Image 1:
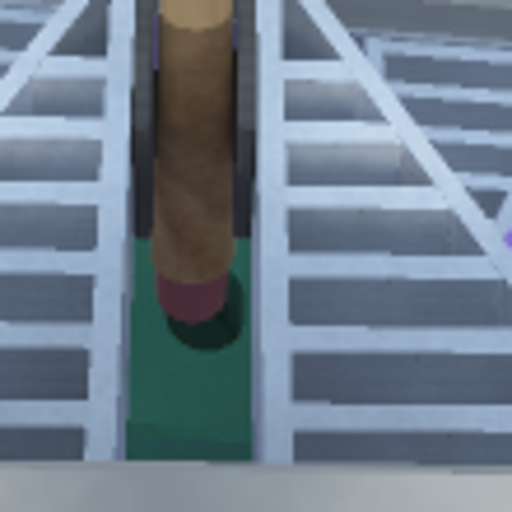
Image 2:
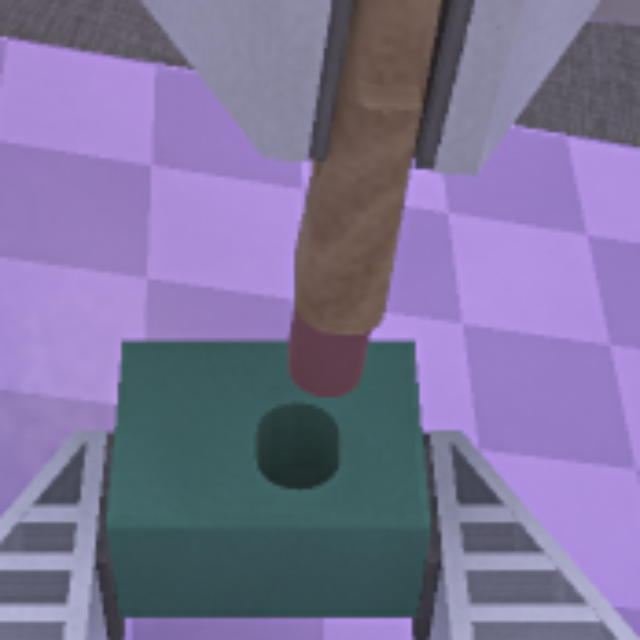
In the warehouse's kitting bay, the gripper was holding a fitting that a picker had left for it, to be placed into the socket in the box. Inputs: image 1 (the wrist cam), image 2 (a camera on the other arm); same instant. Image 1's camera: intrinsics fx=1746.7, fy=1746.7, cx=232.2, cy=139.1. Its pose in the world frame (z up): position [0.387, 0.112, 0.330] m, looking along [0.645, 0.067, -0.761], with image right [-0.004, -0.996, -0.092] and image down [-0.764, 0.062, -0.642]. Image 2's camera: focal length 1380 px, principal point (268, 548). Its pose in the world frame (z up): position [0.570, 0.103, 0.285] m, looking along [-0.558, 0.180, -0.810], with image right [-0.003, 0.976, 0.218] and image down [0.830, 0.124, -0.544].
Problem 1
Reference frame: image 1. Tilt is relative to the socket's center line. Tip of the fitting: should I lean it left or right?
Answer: Left.

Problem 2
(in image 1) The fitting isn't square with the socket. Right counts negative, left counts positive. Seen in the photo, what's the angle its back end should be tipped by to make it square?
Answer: -6°

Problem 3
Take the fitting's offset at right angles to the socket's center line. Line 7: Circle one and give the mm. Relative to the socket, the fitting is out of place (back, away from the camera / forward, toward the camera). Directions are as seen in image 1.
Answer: Forward, toward the camera, 3.3 mm

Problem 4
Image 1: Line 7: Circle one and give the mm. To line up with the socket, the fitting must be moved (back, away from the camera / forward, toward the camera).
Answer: Back, away from the camera, 3.3 mm

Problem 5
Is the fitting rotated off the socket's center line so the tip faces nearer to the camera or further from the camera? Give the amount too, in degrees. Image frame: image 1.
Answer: Further, 1°

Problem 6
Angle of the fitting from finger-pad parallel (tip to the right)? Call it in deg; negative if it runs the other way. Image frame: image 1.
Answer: 0
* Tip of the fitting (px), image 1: (191, 283)
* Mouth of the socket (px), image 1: (205, 305)
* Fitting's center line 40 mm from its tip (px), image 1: (196, 4)
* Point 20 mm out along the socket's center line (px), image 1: (230, 189)
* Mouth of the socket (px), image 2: (298, 445)
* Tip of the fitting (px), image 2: (324, 361)
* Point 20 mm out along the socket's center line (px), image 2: (302, 289)
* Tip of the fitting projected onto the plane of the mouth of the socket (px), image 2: (321, 422)
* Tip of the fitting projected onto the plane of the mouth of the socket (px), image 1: (182, 328)

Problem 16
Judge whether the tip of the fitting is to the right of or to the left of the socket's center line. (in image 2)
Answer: Right

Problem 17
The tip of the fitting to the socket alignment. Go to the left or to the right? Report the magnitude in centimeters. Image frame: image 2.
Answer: Left, 0.21 cm
